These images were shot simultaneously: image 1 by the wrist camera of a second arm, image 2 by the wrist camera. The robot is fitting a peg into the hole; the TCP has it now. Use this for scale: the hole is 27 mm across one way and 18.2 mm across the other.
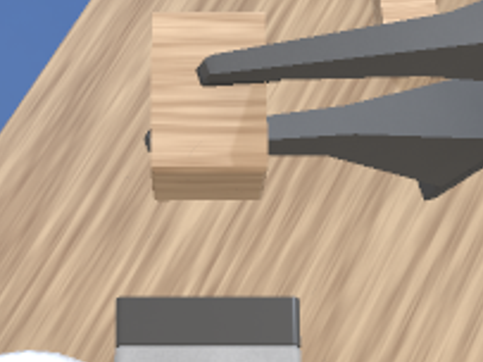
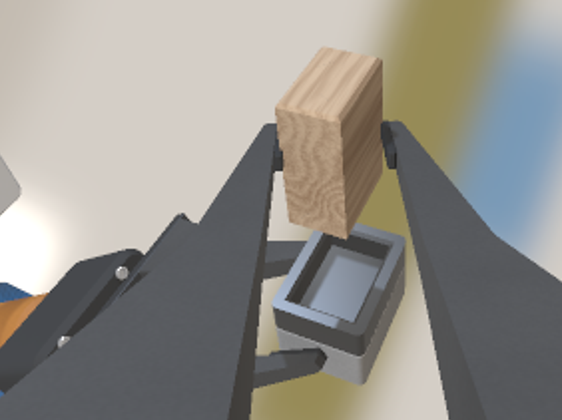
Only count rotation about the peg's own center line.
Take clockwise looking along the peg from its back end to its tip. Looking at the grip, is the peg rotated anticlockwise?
no
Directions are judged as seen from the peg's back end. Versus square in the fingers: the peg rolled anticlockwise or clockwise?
clockwise
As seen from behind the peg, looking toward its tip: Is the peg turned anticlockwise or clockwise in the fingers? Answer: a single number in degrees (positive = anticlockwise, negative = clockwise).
-25
